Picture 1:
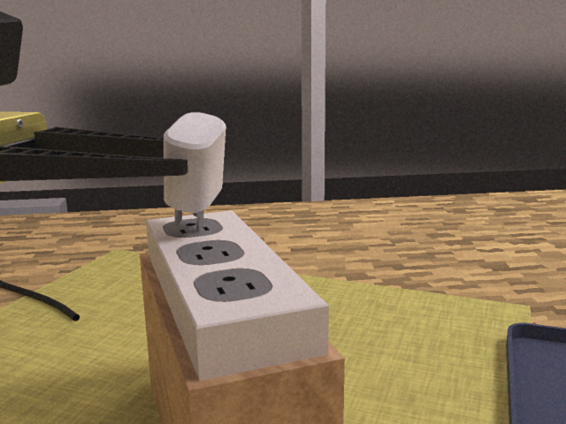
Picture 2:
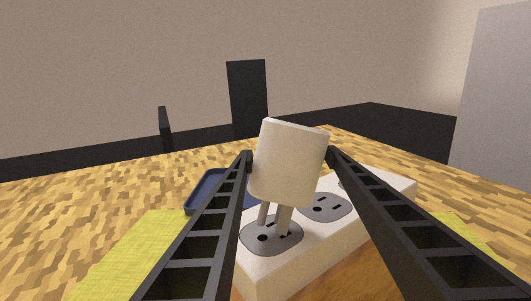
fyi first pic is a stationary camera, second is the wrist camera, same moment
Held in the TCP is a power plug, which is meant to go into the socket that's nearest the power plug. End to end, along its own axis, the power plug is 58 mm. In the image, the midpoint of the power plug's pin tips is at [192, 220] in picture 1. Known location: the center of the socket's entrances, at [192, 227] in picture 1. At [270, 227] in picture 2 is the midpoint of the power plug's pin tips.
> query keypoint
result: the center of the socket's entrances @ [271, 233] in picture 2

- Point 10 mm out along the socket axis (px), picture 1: [191, 210]
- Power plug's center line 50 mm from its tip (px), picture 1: [195, 141]
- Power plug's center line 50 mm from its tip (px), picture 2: [292, 139]
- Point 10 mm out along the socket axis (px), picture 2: [270, 217]
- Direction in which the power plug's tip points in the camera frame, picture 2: [-0.23, 0.96, 0.13]
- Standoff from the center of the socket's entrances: 4 mm
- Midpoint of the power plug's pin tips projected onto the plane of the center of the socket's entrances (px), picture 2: [270, 232]
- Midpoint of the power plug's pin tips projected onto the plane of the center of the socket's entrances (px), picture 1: [193, 227]
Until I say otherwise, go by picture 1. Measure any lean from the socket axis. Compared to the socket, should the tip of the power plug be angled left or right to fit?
Right.
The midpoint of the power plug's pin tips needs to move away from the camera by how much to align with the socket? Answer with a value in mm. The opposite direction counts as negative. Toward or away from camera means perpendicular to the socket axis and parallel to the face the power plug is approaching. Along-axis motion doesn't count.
0
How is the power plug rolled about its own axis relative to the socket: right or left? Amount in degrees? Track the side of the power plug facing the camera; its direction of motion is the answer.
Left, 35.5 degrees
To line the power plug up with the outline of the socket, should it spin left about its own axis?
No
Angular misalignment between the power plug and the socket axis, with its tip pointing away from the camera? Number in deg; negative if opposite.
20.7
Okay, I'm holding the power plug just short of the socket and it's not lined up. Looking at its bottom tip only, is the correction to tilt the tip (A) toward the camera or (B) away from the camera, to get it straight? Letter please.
A
